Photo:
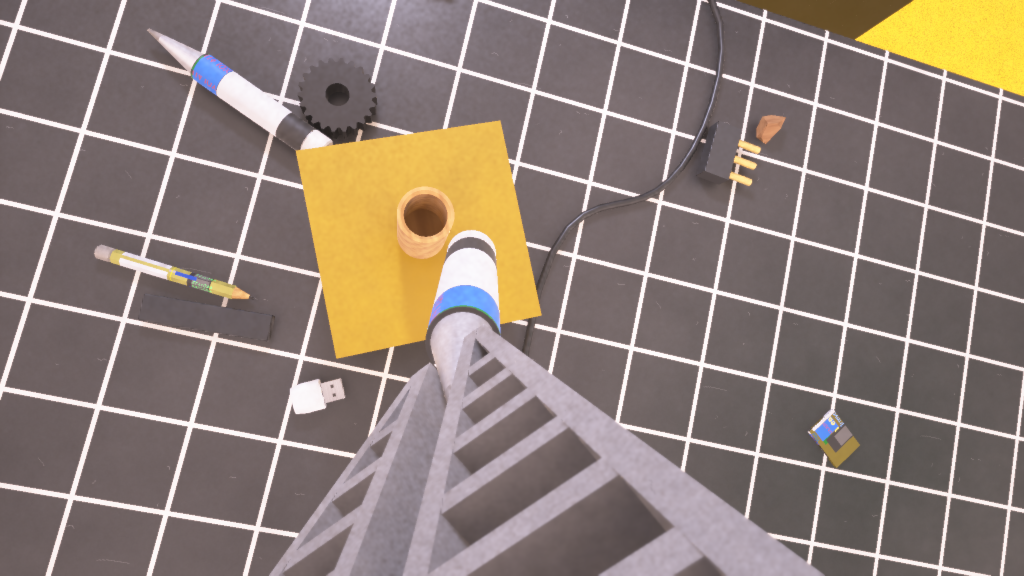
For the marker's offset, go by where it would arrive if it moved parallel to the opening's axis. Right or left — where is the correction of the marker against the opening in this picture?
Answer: Left
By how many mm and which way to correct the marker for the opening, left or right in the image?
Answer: 15.3 mm left
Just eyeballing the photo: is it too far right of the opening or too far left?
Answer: It's too far right.
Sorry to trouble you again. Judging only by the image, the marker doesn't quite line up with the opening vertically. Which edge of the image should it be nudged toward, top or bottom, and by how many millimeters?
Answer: Top, 20.6 mm
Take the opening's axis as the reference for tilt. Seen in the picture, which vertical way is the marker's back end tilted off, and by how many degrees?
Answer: Down, 21.9°
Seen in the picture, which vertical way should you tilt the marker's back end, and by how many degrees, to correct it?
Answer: Up, 21.9°
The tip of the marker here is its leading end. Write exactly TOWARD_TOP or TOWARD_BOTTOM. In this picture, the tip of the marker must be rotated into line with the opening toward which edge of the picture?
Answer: TOWARD_BOTTOM
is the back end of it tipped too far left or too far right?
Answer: left
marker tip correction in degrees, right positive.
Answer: -7.1
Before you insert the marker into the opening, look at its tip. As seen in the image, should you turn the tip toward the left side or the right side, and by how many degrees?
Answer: The left side, 7.1 degrees
